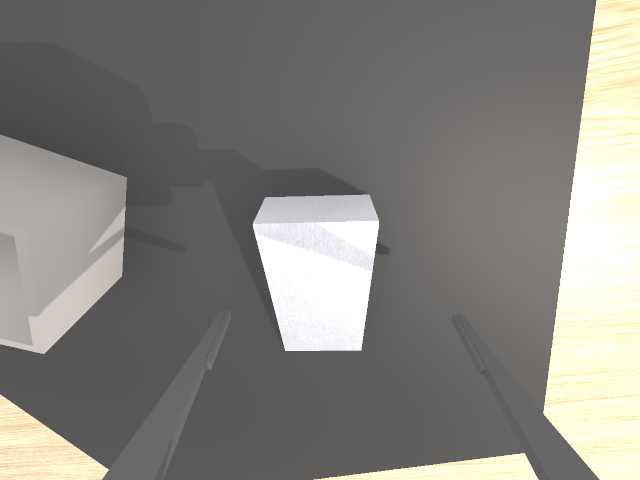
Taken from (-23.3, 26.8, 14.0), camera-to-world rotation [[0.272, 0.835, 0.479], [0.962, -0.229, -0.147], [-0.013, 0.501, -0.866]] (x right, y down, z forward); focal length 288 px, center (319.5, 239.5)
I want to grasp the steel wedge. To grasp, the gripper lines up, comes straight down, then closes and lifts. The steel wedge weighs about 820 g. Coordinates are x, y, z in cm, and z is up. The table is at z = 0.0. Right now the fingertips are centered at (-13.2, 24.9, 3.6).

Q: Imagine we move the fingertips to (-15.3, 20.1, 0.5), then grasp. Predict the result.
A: A finger hits the steel wedge on the way in.

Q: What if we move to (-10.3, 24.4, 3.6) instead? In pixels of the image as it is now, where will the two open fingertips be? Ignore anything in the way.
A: (245, 352) and (444, 356)

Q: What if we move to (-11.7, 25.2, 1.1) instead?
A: (257, 300) and (440, 302)

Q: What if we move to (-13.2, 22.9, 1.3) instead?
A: (210, 290) and (399, 293)

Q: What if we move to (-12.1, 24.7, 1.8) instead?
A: (244, 305) and (435, 308)

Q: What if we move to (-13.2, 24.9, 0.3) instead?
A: (246, 272) and (429, 275)
